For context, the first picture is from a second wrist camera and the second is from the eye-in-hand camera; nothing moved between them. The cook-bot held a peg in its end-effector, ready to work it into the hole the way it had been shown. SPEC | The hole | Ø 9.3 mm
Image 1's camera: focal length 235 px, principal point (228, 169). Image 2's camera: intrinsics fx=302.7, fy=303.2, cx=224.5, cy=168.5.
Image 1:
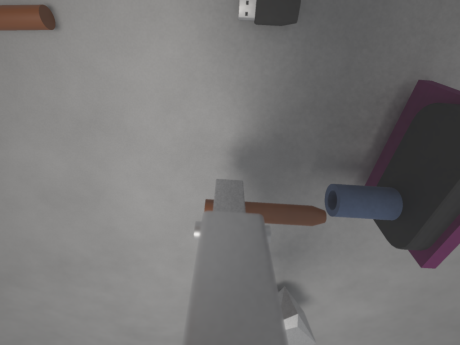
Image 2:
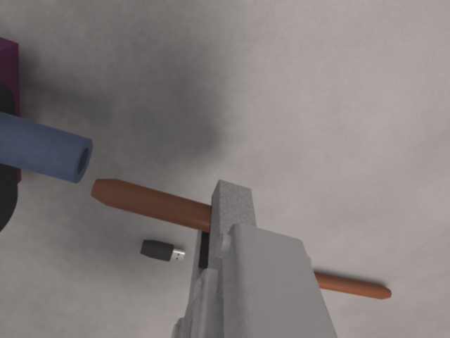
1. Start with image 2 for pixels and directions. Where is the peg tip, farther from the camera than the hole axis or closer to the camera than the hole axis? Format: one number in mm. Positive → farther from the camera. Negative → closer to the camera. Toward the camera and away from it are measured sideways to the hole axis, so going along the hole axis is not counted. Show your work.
Image 2: tip at (94, 187), hole at (83, 161)
Image 1: tip at (323, 216), hole at (331, 200)
Let g be the gap along the axis, d the offset away from image 2's camera, and s the offset downward in image 2
s ≈ 7.1 mm
In image 2 it looks 5.2 mm out along the axis: 0.97 g + 0.24 d - 0.01 s = 5.2
In image 1 it looks 7.3 mm across the axis (down is positive): -0.99 d - 0.16 s = 7.3
Solving: g = 7.5 mm, d = -8.5 mm
=> -8.5
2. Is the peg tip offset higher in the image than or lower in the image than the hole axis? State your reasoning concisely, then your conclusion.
Tip at (94, 187), hole at (83, 161)
Gap along the axis ≈ 7.5 mm
Pushed straight in, it lands at (69, 180)
Its miss has a component of 22.7 px down in the image
Scale that way ≈ 3.21 px/mm
Offset = 22.7 / 3.21 = 7.1 mm
=> lower
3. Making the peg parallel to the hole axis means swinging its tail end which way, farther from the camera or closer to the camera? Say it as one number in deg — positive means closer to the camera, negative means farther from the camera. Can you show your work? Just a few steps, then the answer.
If it were straight, the peg would be seen about 79° from end-on
It's seen about 79° from end-on
Its tail end leans 79 - 79 = 0°
=> 0
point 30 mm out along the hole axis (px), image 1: (268, 196)
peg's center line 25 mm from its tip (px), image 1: (266, 213)
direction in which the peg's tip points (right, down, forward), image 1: [1.00, 0.07, 0.03]
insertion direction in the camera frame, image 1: [1.00, 0.07, 0.03]
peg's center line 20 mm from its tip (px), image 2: (158, 205)
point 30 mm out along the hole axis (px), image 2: (171, 186)
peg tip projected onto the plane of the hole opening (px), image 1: (340, 217)
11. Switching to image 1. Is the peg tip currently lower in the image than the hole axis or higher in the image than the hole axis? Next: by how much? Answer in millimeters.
7.6 mm lower
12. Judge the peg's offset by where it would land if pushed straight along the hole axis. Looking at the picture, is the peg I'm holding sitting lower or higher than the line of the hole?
lower
